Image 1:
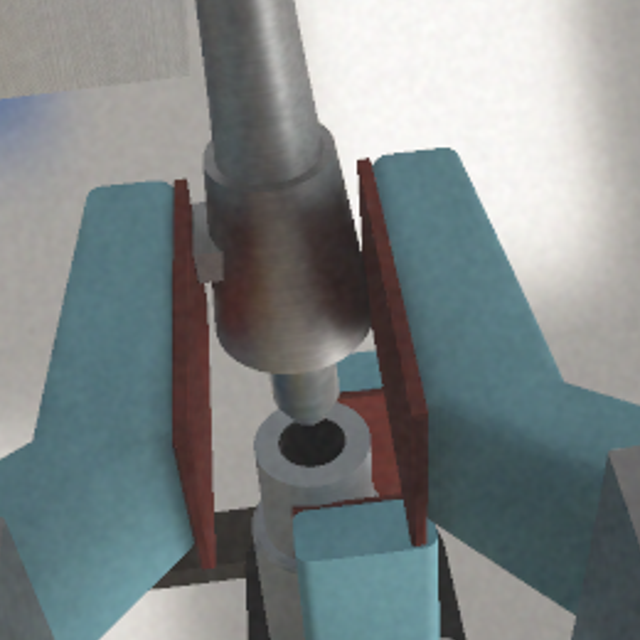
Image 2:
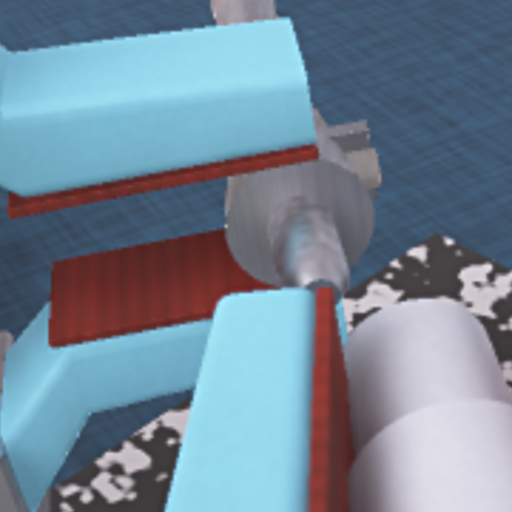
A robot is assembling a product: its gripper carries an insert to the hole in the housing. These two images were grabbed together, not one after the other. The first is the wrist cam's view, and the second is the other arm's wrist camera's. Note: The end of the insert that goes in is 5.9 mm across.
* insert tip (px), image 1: [309, 410]
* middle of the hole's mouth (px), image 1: [312, 441]
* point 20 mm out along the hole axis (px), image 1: [297, 295]
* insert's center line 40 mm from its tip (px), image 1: [248, 25]
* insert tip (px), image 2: [319, 297]
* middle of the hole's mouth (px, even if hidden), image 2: [414, 363]
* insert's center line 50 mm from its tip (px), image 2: [257, 62]
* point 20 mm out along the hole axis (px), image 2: [370, 224]
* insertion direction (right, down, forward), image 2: [0.19, 0.52, -0.83]
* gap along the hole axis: 10.9 mm
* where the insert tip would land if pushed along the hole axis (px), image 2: [339, 379]
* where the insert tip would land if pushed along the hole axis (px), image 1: [316, 485]
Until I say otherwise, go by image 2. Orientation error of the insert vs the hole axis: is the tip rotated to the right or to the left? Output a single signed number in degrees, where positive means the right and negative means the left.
1
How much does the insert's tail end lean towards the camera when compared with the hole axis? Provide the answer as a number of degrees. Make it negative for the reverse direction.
-2
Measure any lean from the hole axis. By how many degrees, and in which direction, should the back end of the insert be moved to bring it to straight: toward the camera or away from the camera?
2°, toward the camera
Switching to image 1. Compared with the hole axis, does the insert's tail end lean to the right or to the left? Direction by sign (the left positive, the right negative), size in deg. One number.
2
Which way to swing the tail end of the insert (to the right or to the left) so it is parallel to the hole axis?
right
